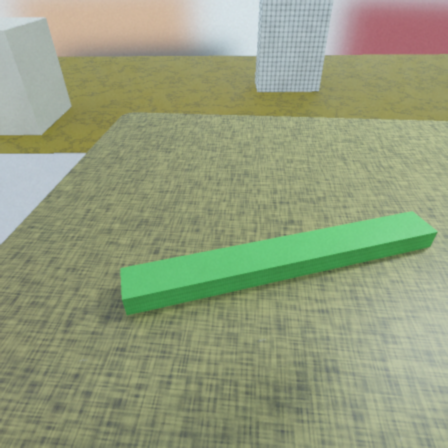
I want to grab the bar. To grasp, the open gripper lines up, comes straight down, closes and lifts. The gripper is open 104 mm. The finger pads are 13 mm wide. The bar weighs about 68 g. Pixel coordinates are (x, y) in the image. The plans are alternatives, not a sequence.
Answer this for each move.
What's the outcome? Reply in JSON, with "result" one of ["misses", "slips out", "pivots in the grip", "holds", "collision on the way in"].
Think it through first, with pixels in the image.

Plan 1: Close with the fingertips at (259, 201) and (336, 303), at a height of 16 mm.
Way in: clear.
Between the pads: nothing. They close 2 mm short of it.
Answer: {"result": "misses"}

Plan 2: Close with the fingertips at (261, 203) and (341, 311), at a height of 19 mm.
Way in: clear.
Between the pads: nothing. They close 5 mm short of it.
Answer: {"result": "misses"}
